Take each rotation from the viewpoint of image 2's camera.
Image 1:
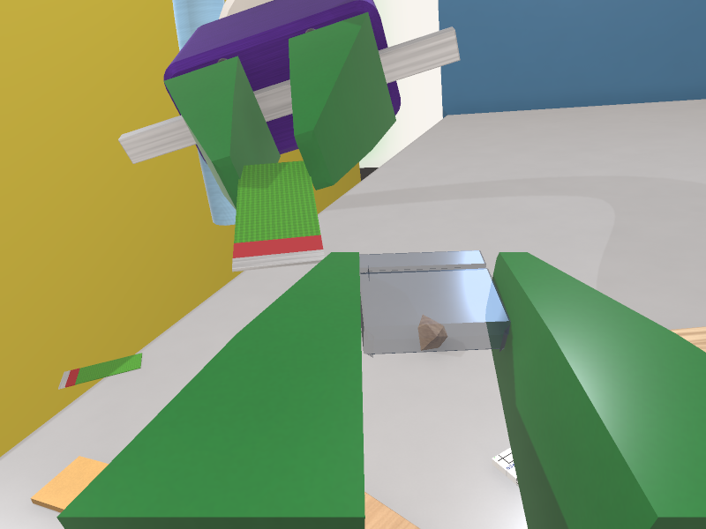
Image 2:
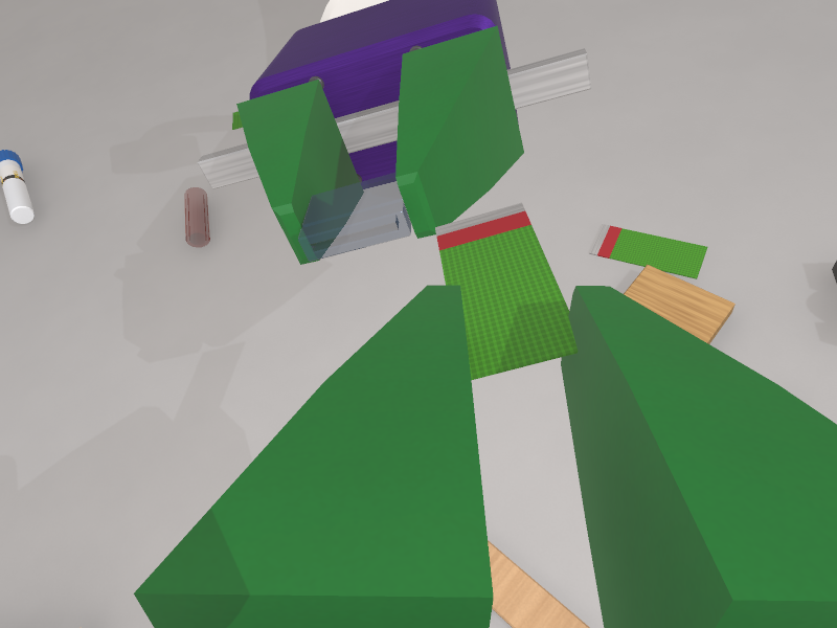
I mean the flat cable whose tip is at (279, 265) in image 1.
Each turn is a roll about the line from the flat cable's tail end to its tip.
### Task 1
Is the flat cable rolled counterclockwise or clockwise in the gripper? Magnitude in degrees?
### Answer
16 degrees counterclockwise
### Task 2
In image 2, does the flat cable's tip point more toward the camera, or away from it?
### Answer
Away
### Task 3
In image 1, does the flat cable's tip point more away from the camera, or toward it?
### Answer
Toward
